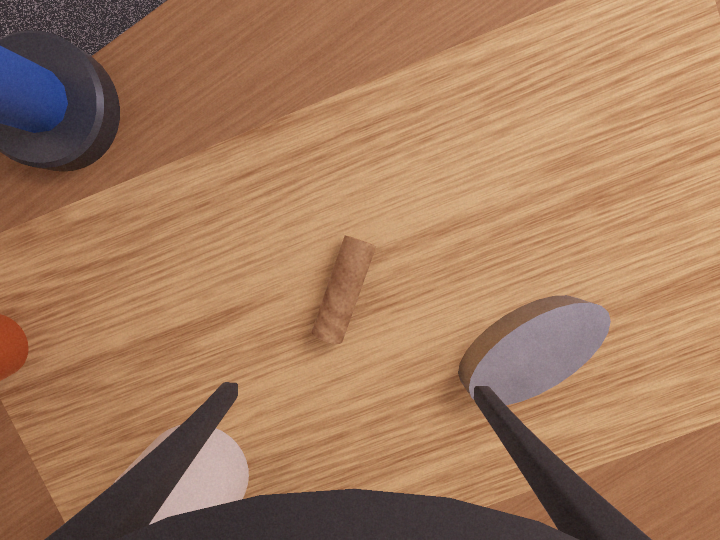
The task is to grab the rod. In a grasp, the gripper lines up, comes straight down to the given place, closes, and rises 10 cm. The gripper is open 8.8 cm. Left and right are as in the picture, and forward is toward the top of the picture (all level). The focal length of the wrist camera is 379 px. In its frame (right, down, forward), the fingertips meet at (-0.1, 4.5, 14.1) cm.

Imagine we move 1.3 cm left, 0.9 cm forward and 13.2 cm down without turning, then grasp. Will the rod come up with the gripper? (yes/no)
no
